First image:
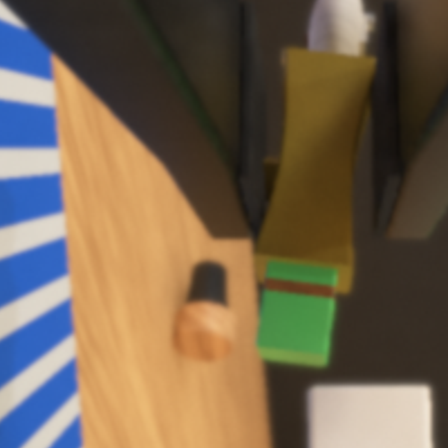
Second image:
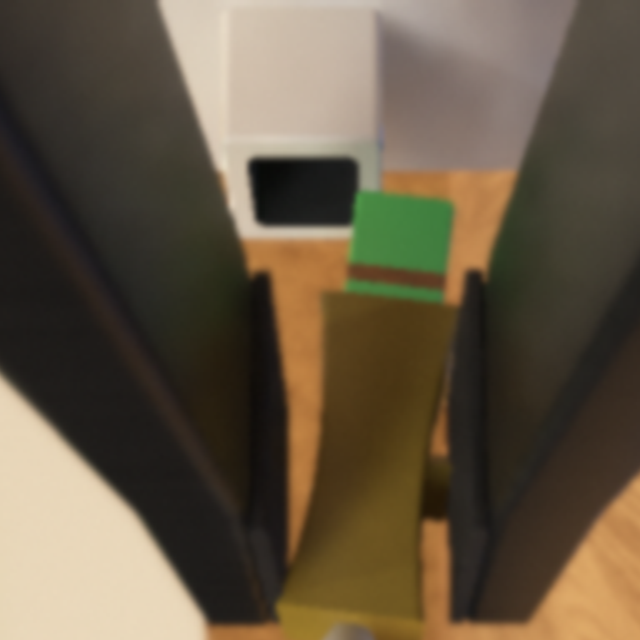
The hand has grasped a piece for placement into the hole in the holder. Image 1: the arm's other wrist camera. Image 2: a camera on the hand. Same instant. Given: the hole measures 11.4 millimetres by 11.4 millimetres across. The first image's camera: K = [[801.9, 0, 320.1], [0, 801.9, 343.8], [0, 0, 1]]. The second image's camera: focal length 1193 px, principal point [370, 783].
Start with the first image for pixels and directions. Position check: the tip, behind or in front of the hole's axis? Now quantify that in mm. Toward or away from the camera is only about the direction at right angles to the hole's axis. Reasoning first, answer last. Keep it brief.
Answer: The first image: tip at [291, 357], hole at [366, 392]
The second image: tip at [405, 222], hole at [304, 193]
Let g be the gap along the axis, d the offset away from the first image's camera, and s the offset to the right in the first image
s ≈ -10.8 mm
In the first image it looks 5.3 mm out along the axis: 0.99 g - 0.1 d = 5.3
In the second image it looks 2.5 mm out along the axis: 0.81 g + 0.58 d + 0.02 s = 2.5
Solving: g = 5.1 mm, d = -2.4 mm
Answer: In front, 2.4 mm
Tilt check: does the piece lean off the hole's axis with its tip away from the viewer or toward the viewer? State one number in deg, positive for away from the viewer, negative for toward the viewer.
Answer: -2
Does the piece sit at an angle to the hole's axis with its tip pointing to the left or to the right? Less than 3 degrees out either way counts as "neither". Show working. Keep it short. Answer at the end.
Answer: Tip at [291, 357]
50 mm back along its center line: [334, 47]
If it were straight, that would be at [292, 38]
The difference has a component of 41.7 px to the right
At about 6.39 px/mm, that's 41.7 / 6.39 = 6.5 mm
Its back end leans asin(6.5 / 50) = 7° that way, so its tip points to the left
Answer: Left
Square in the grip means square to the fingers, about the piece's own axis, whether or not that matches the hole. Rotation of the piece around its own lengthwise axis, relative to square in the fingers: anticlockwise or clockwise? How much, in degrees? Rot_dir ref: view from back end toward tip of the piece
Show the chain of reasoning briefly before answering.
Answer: Across its tip, its midline runs from [259, 352] to [324, 361]
Square in the fingers, that would run from [259, 352] to [324, 361]
So it's rolled about 0°
Answer: 0 degrees
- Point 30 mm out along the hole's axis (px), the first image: [363, 197]
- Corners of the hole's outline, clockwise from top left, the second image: [247, 157], [357, 157], [357, 226], [256, 226]
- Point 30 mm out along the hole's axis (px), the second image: [303, 455]
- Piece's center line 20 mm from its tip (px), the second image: [382, 401]
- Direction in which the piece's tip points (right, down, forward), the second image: [0.13, -0.98, 0.13]
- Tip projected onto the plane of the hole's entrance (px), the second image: [405, 179]
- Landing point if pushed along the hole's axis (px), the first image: [291, 391]
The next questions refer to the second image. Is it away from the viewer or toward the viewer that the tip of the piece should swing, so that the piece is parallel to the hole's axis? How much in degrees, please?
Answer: Away, 2 degrees
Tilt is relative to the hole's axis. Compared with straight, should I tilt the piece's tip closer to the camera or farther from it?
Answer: Farther from the camera.
